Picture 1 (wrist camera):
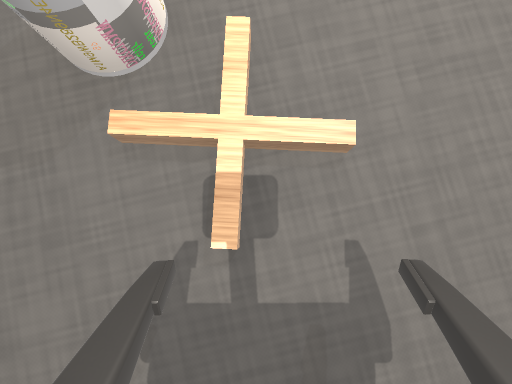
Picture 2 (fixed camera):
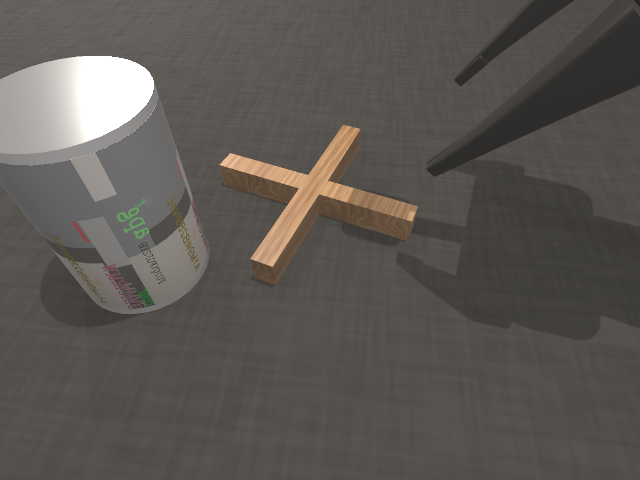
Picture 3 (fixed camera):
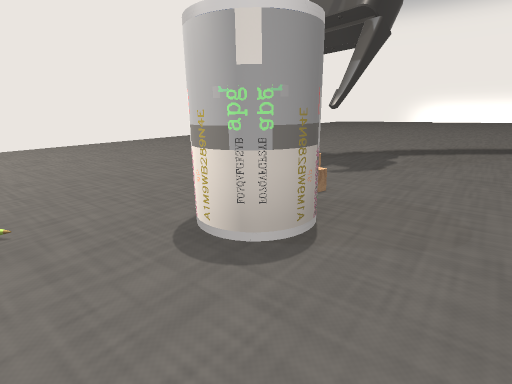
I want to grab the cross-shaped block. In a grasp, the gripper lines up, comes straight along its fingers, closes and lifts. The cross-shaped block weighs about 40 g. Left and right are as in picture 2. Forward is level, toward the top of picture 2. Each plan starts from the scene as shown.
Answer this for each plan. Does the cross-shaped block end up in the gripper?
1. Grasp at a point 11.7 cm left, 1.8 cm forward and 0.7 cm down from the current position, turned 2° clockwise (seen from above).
No.
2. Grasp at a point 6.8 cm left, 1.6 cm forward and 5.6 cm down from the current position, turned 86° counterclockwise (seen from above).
Yes.
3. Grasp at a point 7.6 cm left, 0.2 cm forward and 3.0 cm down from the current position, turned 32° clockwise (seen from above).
No.
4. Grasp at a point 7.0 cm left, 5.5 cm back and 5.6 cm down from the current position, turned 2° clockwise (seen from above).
No.
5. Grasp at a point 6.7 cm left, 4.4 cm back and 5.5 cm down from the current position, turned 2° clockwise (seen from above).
No.
